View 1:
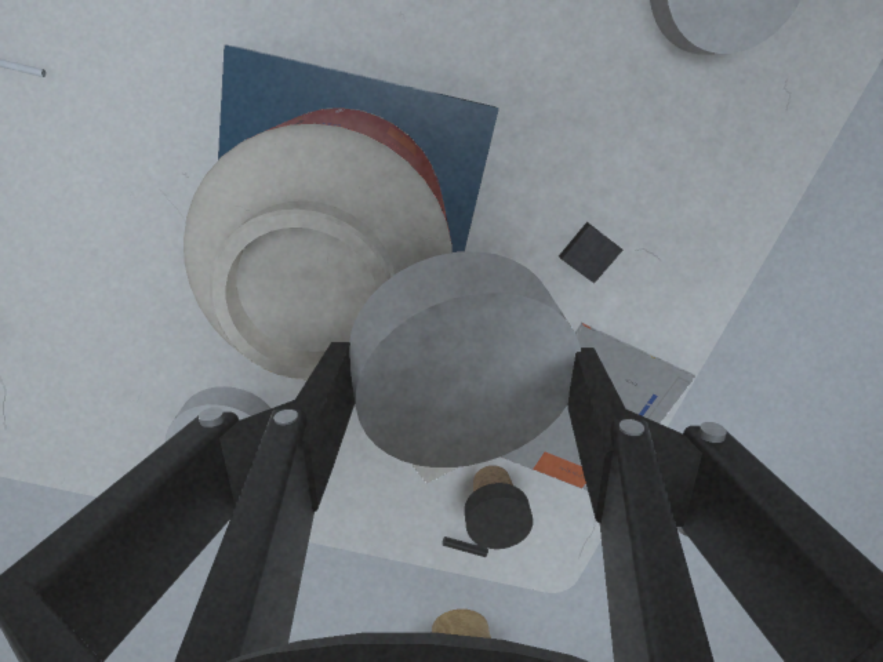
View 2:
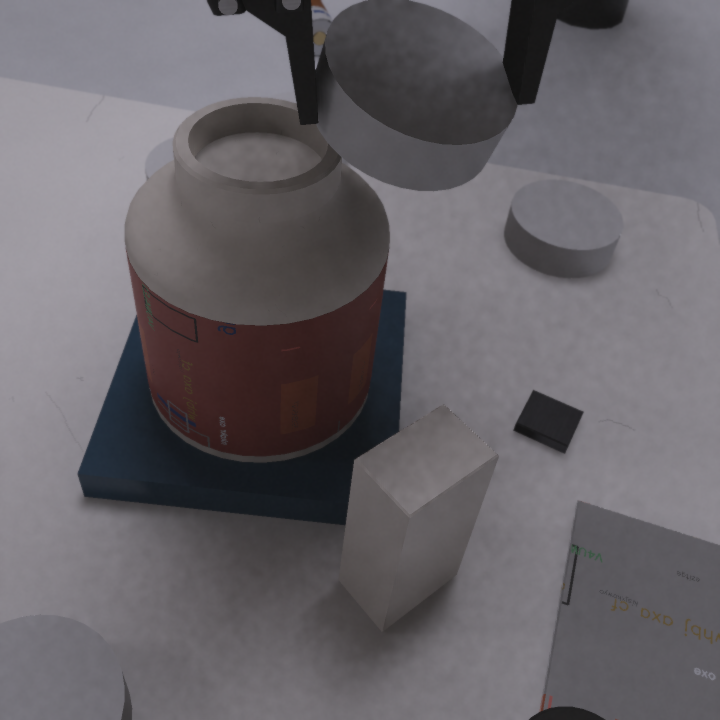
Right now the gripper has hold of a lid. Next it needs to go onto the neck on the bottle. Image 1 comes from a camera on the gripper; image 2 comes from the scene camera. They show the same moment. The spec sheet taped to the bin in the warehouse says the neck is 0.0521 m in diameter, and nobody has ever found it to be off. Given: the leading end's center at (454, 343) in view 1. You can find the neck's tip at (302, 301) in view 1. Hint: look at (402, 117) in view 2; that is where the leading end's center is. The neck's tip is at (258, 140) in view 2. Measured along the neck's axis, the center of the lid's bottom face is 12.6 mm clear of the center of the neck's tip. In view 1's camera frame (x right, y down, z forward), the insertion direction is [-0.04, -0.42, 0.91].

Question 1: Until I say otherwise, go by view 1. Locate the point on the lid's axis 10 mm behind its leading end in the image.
(463, 367)

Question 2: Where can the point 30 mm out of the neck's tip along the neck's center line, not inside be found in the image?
(280, 349)

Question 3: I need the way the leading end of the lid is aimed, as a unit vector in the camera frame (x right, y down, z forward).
[-0.21, -0.60, 0.77]

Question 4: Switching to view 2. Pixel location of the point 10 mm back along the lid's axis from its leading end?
(413, 91)

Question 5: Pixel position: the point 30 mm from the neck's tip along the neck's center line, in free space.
(257, 47)

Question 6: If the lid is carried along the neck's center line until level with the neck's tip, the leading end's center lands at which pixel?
(397, 153)

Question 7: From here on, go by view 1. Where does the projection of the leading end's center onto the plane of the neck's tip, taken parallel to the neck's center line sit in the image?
(452, 324)

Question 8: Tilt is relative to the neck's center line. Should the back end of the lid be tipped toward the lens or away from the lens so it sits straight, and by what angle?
Toward the lens, 11°

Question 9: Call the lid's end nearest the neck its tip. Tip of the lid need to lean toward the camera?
No

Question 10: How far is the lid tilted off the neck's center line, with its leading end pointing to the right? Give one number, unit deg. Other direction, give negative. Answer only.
-12
